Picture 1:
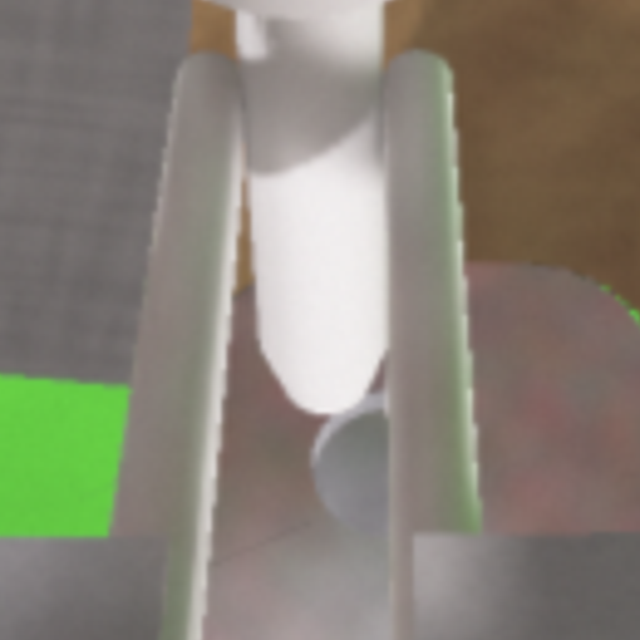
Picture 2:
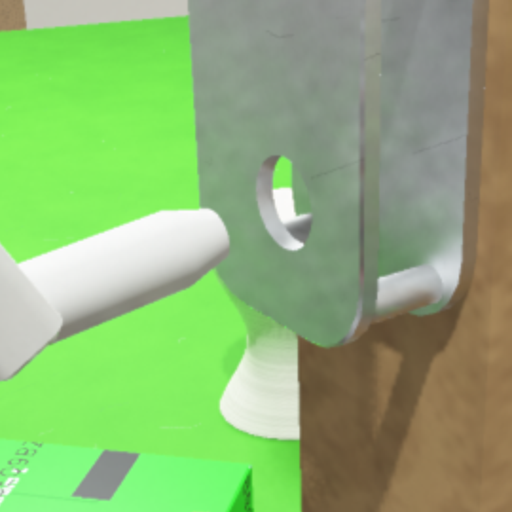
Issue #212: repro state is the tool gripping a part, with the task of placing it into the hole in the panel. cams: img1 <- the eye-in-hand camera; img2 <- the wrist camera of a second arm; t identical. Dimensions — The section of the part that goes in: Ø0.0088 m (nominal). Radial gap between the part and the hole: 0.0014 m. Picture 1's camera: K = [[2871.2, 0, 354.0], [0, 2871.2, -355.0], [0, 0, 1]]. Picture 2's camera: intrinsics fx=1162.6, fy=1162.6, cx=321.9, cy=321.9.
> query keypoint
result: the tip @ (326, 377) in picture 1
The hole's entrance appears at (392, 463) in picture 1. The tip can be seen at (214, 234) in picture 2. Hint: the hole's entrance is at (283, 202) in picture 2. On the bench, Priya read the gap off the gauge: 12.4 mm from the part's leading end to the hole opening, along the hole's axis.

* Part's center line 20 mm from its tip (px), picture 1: (317, 188)
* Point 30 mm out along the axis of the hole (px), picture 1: (392, 233)
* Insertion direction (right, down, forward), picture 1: [0.01, 0.69, 0.72]
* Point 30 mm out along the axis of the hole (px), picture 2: (49, 261)
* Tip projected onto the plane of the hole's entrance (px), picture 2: (305, 210)
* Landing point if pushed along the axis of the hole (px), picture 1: (329, 466)
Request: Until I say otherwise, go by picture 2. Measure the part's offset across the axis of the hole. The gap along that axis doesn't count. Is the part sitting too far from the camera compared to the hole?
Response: No
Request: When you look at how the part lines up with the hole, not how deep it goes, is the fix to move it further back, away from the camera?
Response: Yes
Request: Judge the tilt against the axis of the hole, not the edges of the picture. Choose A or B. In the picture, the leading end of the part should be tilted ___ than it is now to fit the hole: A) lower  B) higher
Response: A
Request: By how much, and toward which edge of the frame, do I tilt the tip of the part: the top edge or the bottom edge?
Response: 6° toward the bottom edge
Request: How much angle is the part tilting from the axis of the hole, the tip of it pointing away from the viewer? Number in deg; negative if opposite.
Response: -2
